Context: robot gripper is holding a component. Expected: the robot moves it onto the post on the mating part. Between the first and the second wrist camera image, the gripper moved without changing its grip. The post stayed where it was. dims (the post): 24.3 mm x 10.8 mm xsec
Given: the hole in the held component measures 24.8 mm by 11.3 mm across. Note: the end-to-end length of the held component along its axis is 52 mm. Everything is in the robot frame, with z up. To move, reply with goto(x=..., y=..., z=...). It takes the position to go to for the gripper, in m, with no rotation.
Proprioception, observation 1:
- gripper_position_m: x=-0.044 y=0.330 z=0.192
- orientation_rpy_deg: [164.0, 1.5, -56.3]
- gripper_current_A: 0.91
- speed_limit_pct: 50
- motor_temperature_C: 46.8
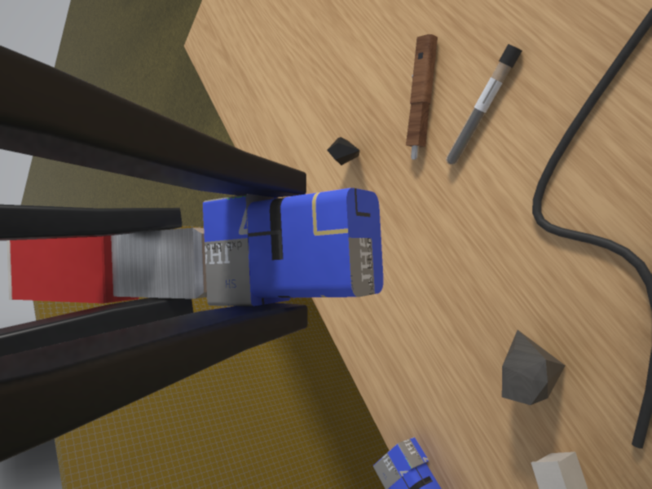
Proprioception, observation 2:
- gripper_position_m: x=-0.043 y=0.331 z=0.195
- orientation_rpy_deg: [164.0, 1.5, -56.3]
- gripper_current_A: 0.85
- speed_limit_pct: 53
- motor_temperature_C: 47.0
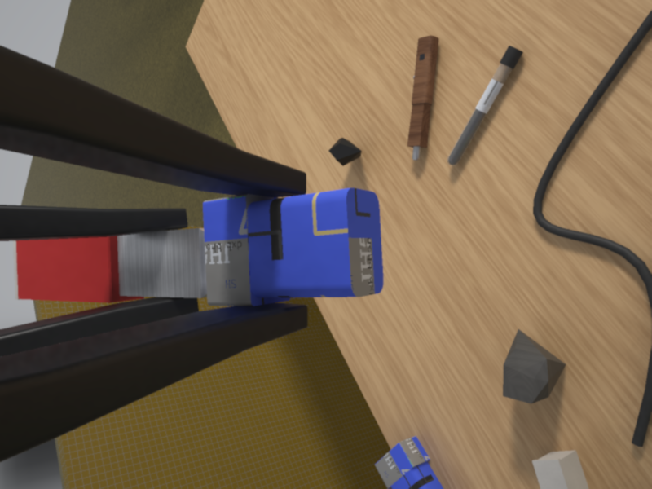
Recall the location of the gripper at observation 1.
x=-0.044 y=0.330 z=0.192
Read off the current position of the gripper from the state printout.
x=-0.043 y=0.331 z=0.195
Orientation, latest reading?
[164.0, 1.5, -56.3]
